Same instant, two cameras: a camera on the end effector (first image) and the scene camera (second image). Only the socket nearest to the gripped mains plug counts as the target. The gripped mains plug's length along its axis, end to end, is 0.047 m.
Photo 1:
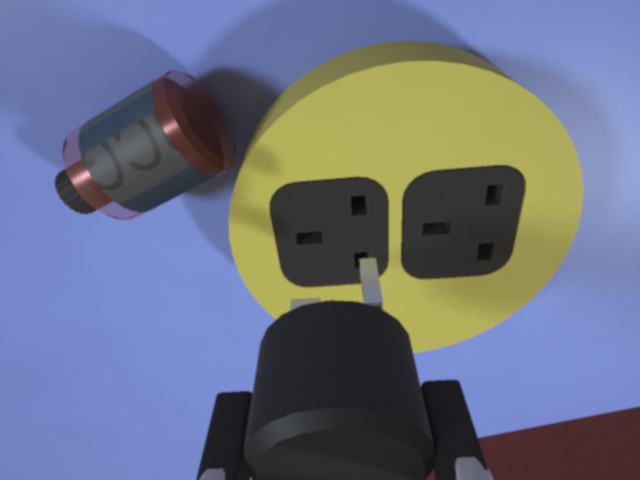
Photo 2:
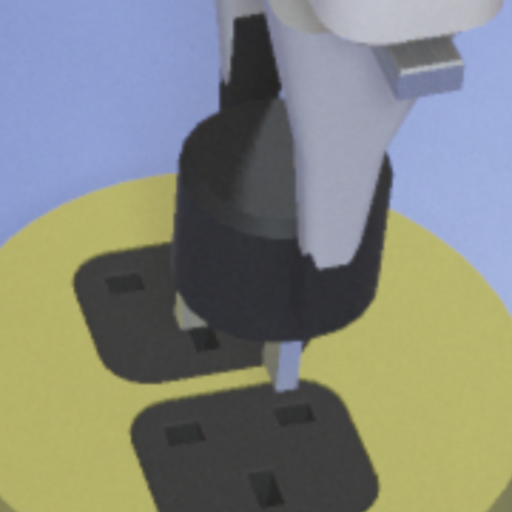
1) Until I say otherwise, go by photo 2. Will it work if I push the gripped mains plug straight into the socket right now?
Yes. It's lined up and straight, so slide it straight in.
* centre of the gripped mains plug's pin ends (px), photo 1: (333, 300)
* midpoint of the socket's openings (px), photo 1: (331, 237)
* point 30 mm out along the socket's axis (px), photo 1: (333, 300)
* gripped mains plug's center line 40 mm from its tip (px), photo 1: (338, 442)
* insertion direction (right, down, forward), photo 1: [0.00, -0.58, 0.81]
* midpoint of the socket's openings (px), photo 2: (254, 458)
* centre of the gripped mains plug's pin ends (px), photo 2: (267, 347)
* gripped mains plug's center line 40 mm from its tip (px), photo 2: (284, 186)
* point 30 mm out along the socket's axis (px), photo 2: (266, 347)
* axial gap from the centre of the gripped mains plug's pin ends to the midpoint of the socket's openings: 29.9 mm
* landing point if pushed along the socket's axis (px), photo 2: (254, 458)
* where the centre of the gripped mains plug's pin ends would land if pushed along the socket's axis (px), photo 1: (331, 237)
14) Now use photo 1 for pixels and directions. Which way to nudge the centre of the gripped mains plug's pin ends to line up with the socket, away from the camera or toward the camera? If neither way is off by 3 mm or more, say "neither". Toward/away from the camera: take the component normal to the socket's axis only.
neither
